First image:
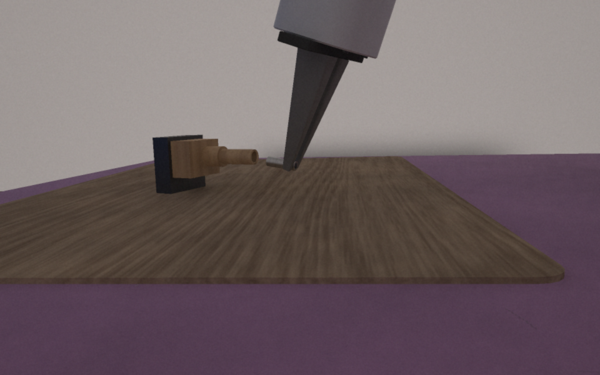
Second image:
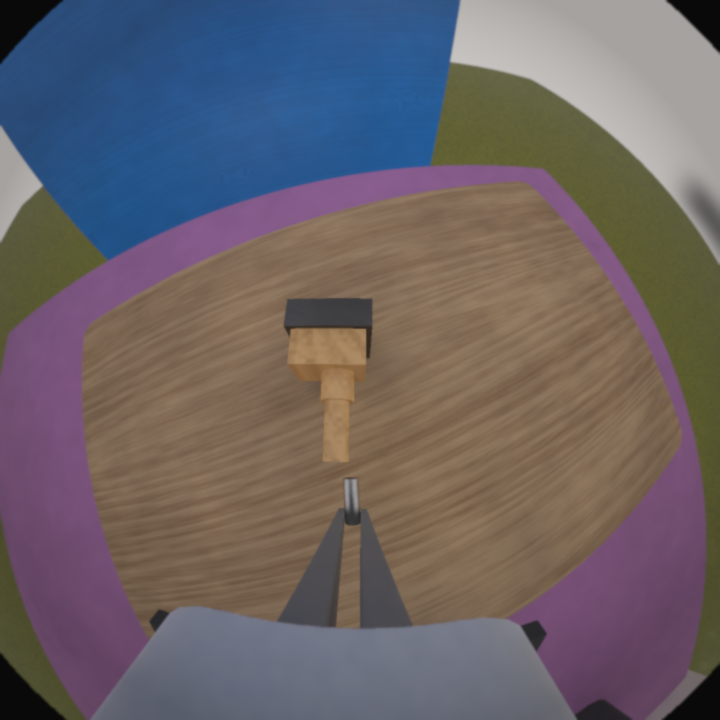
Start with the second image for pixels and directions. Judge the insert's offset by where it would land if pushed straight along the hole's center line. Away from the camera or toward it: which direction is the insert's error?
Away from the camera.

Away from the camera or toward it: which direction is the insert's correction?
Toward the camera.

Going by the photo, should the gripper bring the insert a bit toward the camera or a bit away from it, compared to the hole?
A bit toward the camera, 3.1 mm.

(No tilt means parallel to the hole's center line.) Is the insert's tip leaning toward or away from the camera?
It's leaning toward the camera.

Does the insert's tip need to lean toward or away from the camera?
It needs to lean away from the camera.

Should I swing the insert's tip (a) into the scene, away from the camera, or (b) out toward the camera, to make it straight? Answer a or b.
a

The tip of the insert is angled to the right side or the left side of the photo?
It is angled to the left side.

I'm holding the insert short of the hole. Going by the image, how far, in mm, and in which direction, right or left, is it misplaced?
6.6 mm, right

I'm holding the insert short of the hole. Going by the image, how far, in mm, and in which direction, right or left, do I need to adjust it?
6.6 mm, left
